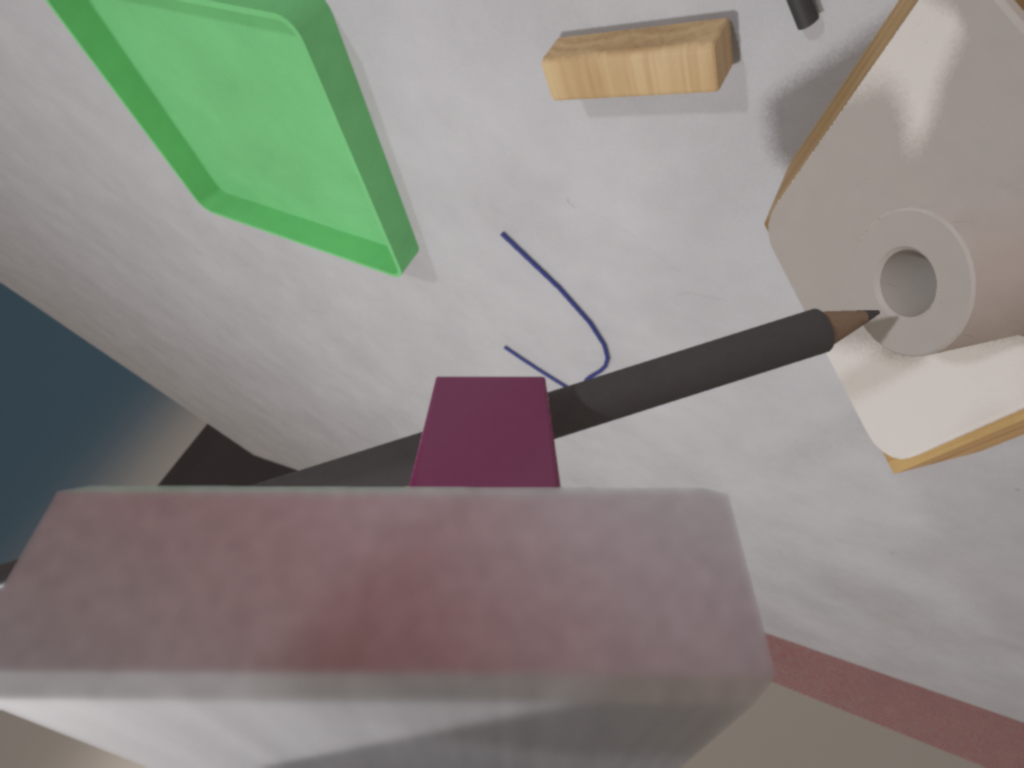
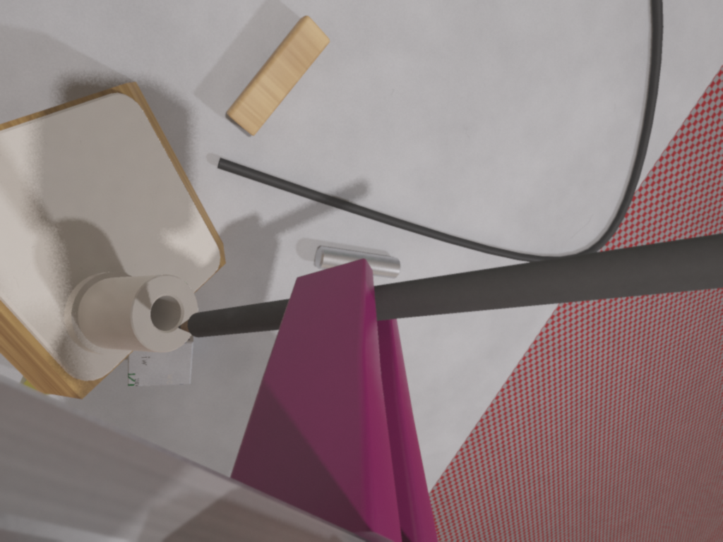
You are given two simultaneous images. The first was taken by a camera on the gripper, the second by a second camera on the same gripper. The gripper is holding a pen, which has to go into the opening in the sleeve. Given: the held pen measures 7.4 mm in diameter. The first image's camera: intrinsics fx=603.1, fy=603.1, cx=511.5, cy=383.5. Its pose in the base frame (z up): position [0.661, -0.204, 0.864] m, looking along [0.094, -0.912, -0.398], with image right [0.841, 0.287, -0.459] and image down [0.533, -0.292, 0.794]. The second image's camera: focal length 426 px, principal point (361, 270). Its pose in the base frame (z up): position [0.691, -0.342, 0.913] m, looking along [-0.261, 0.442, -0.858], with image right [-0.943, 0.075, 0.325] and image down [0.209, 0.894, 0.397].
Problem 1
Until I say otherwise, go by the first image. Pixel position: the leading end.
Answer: (878, 312)
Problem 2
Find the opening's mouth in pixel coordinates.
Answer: (903, 284)
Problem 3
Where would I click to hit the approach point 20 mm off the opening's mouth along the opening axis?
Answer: (799, 305)
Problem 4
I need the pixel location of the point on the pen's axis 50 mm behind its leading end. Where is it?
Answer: (585, 404)
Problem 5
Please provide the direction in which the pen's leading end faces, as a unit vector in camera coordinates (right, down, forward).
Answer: [0.95, -0.30, 0.05]
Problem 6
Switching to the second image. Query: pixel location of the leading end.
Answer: (179, 327)
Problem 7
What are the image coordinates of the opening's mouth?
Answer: (167, 313)
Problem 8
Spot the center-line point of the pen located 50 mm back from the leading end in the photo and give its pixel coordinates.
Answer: (296, 312)
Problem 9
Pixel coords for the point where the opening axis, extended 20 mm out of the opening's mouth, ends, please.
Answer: (212, 313)
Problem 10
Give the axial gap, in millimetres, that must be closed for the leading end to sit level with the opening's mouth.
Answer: 8.8 mm
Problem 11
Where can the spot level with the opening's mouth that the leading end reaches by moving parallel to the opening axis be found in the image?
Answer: (160, 326)
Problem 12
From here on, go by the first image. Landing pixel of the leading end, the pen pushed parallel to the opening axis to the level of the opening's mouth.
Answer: (924, 302)
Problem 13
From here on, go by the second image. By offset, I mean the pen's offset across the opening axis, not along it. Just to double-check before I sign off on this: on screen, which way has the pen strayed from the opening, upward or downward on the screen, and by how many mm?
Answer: Downward, 4.4 mm
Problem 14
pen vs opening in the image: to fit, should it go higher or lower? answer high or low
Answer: high
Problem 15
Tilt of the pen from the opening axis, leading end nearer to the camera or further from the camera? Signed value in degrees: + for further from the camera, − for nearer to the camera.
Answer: 8
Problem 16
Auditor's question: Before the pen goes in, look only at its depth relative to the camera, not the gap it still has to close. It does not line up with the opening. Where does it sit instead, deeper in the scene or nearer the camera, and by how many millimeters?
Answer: Nearer the camera, 2.4 mm
